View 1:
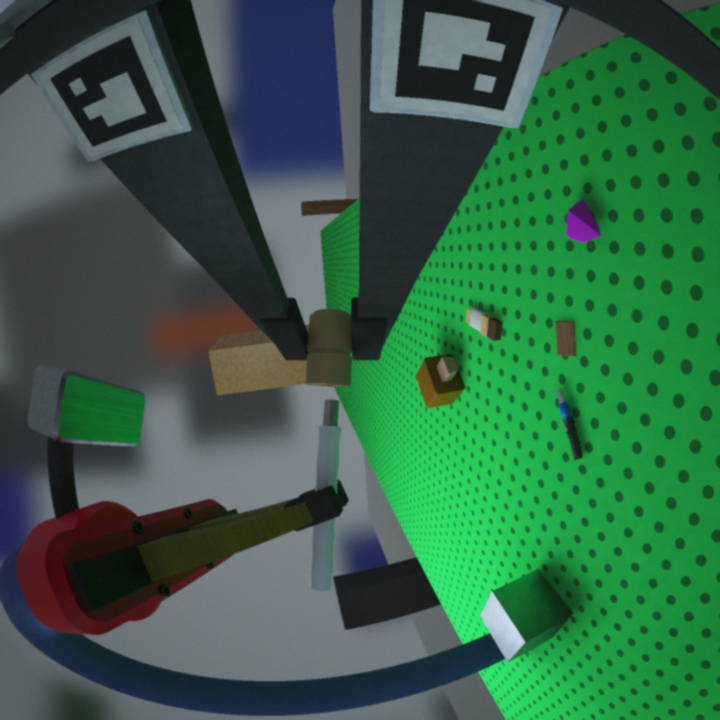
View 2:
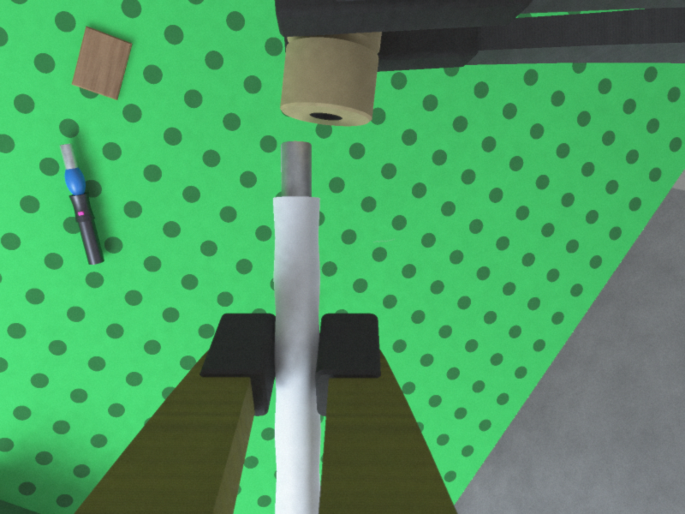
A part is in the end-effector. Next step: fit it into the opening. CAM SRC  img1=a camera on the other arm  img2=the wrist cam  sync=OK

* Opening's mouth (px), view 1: (328, 385)
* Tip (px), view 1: (332, 400)
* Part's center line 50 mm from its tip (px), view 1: (322, 546)
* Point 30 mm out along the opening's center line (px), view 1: (324, 477)
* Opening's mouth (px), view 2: (326, 116)
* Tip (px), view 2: (296, 143)
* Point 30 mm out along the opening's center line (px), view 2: (306, 303)
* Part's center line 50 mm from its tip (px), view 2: (298, 450)
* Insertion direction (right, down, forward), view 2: [0.11, -0.99, -0.05]
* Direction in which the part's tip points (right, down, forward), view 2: [0.00, -1.00, -0.04]
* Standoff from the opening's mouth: 4.6 mm
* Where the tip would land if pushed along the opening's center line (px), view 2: (299, 114)
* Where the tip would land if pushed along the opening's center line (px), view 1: (332, 386)

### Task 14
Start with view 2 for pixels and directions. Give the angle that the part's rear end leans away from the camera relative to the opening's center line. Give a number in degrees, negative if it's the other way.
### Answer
-1.4

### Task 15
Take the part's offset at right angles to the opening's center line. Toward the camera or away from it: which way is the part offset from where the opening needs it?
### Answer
Away

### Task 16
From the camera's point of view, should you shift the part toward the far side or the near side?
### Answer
The near side

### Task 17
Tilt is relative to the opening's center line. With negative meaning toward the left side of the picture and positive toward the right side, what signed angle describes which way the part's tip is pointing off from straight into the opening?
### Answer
-6.3°

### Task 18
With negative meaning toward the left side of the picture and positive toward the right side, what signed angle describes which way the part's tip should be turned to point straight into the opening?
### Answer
+6.3°

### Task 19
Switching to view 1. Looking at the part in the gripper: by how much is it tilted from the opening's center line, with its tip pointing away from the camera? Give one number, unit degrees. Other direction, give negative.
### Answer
+6.2

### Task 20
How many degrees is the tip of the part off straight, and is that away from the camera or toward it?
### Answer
6.2°, away from the camera

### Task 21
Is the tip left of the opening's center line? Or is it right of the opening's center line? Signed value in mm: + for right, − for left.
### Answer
+1.6

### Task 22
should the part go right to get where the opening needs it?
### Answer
no
